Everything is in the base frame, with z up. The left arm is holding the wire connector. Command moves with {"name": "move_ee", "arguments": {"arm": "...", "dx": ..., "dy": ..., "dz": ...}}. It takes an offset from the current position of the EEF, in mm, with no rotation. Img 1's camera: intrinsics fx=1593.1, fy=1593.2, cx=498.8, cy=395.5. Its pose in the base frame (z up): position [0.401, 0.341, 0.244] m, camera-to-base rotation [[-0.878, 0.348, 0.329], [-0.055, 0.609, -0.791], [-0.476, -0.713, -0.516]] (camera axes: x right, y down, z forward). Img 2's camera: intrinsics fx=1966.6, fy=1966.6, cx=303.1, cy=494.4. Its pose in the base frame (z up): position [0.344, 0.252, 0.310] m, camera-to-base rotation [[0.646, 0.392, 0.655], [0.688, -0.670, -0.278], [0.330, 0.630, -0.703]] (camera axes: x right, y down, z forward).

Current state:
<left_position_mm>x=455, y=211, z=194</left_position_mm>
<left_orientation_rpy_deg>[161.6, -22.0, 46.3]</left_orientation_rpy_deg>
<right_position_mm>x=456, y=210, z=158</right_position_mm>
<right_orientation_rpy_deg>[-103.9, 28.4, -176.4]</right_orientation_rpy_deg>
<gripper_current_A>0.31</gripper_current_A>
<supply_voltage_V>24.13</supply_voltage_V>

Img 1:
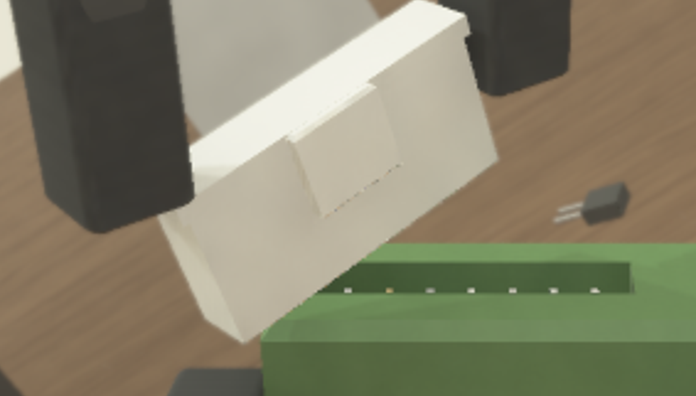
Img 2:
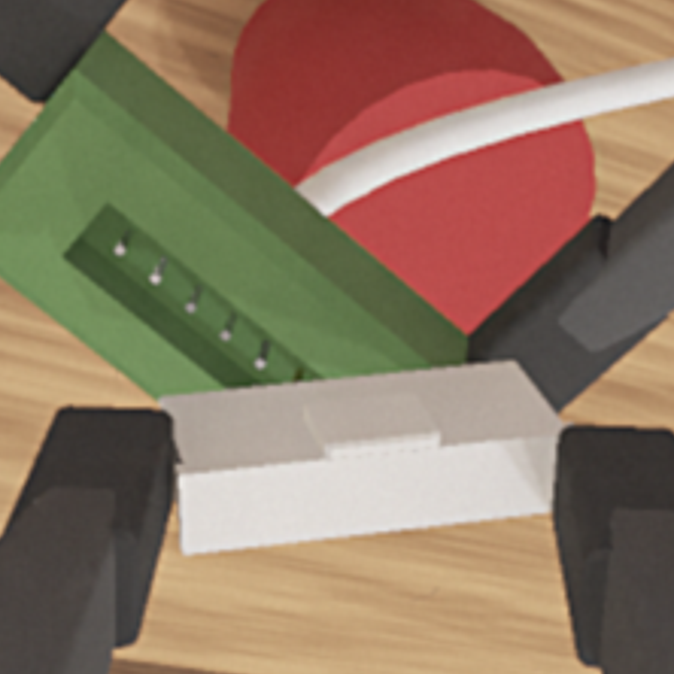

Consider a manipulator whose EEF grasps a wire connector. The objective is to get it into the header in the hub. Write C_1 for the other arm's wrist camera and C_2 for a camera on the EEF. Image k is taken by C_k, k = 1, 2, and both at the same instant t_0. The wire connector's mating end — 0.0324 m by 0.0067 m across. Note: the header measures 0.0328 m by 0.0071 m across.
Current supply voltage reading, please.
24.13 V
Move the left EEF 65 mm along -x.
{"name": "move_ee", "arguments": {"arm": "left", "dx": -65, "dy": 0, "dz": 0}}
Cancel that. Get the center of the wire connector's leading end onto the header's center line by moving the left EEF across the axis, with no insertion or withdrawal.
{"name": "move_ee", "arguments": {"arm": "left", "dx": -9, "dy": -5, "dz": -6}}
